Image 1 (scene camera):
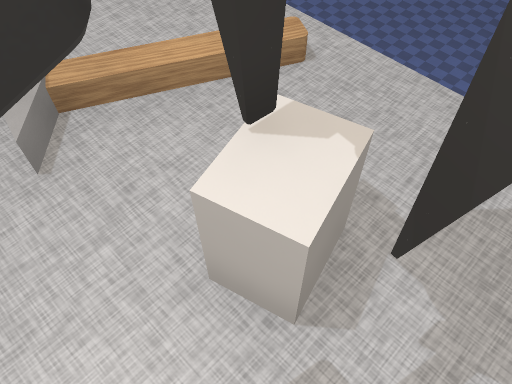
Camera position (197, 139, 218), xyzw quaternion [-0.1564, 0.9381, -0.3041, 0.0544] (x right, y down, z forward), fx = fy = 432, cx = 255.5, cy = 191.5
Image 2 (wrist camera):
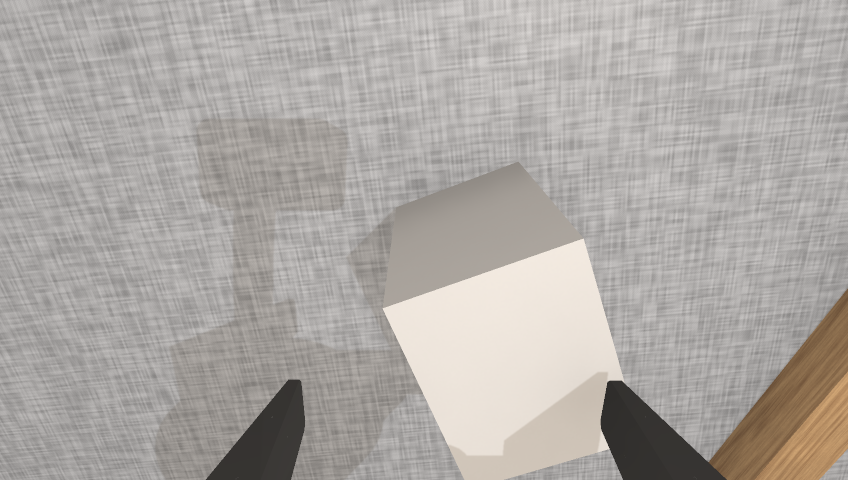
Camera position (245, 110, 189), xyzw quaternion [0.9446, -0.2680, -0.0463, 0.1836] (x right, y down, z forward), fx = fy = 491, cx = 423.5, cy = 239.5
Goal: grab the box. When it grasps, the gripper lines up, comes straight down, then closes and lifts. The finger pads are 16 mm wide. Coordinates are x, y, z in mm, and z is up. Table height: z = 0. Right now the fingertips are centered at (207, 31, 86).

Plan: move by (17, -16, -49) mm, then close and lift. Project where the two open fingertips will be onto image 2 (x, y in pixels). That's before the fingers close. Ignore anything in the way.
(397, 319) and (616, 320)

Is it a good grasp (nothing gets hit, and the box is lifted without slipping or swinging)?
Yes
